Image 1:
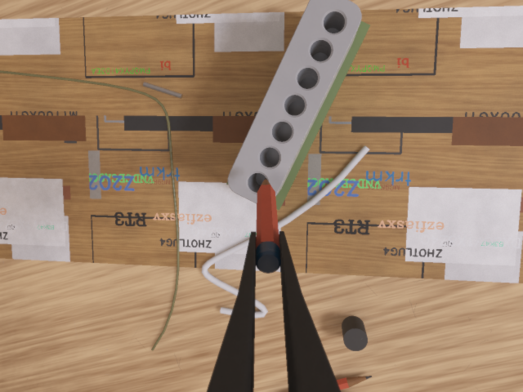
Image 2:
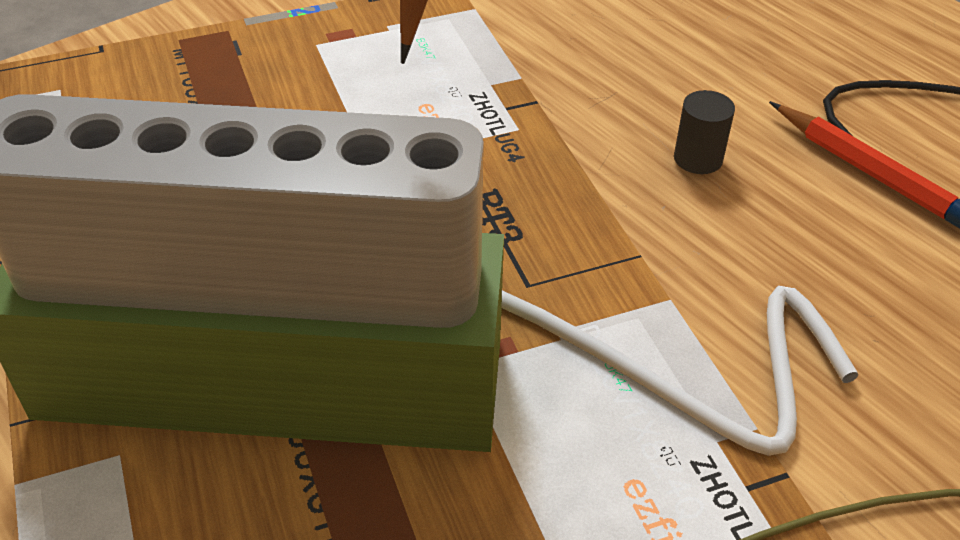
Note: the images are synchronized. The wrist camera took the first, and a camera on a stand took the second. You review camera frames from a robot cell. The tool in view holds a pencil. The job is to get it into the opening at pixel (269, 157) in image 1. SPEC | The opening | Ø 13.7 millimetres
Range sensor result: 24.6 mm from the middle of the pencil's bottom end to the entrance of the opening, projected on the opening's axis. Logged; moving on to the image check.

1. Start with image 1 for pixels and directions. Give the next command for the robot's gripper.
Tilt the pencil's rear end 7° to the left and 15° toward the top of the picture, pivoting on its leading end. Move the pencil 12.2 mm toward the top of the picture. Then guide it straight in.
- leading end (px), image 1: (265, 178)
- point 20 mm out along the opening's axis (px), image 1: (266, 158)
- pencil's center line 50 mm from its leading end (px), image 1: (266, 210)
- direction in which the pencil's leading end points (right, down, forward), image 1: [0.00, -0.37, 0.93]
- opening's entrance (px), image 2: (365, 146)
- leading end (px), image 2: (402, 63)
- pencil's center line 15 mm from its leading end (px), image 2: (411, 9)
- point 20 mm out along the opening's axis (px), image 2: (359, 87)
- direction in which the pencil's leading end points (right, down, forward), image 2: [-0.20, 0.81, 0.55]
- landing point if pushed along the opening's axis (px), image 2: (406, 136)
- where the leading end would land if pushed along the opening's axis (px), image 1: (269, 175)

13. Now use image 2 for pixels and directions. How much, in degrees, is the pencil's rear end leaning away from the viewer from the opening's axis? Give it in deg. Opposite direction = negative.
11
